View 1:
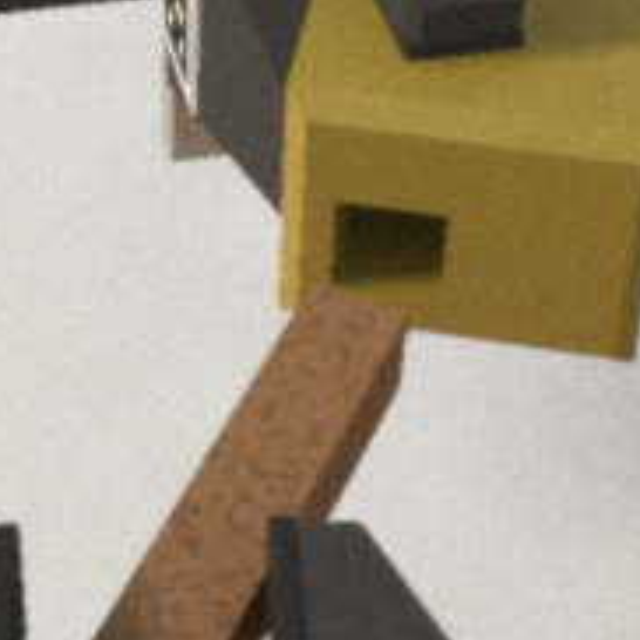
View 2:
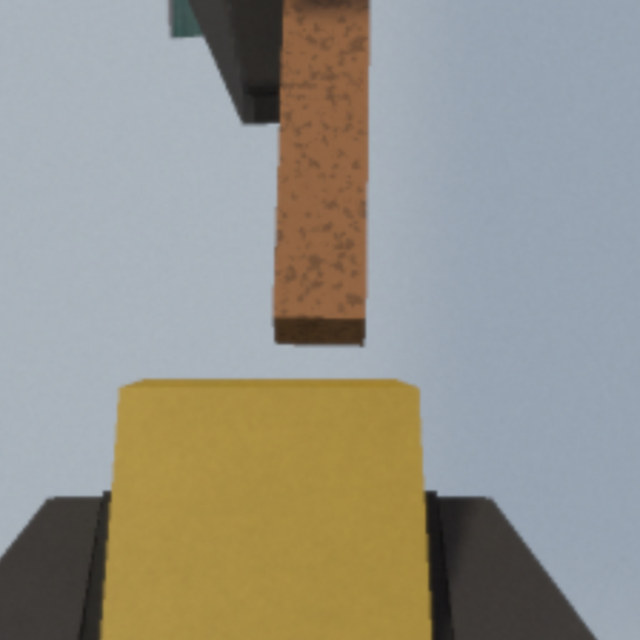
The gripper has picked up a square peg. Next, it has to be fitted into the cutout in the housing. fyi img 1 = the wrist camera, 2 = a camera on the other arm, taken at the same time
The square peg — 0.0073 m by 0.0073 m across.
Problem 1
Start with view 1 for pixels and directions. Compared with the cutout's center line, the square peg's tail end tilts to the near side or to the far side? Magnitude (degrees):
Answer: Far side, 3°

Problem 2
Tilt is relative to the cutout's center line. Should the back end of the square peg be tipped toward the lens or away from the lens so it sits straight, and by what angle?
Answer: Toward the lens, 3°

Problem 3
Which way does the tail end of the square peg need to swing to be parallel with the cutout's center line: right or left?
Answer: Right

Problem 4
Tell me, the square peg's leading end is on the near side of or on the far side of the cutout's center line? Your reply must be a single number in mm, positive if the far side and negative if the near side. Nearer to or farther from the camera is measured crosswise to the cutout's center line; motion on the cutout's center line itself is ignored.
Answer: +2.0

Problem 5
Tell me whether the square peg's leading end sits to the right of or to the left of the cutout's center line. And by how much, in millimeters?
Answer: Left, 1.0 mm

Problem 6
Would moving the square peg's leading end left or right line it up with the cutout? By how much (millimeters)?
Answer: Right, 1.0 mm
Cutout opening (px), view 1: [388, 252]
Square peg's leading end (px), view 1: [357, 334]
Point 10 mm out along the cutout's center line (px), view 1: [369, 344]
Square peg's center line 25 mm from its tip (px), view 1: [210, 589]
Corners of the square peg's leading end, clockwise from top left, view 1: [312, 281], [408, 313], [400, 385], [308, 353]
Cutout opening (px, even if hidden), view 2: [295, 420]
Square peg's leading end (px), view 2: [319, 332]
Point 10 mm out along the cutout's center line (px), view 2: [295, 309]
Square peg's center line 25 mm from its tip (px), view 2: [326, 50]
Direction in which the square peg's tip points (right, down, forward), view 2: [-0.03, 0.92, -0.40]
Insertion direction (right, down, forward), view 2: [0.00, 0.80, -0.60]
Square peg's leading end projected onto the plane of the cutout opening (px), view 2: [320, 412]
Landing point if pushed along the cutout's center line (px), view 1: [371, 269]

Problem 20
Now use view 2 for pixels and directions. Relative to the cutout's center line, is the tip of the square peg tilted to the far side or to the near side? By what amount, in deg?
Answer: Far side, 13°

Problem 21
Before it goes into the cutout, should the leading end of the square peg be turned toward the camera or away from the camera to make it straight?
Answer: toward

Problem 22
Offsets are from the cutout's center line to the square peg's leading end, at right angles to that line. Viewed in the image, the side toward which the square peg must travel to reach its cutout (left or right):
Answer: Left

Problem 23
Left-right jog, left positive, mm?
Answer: 1.9 mm
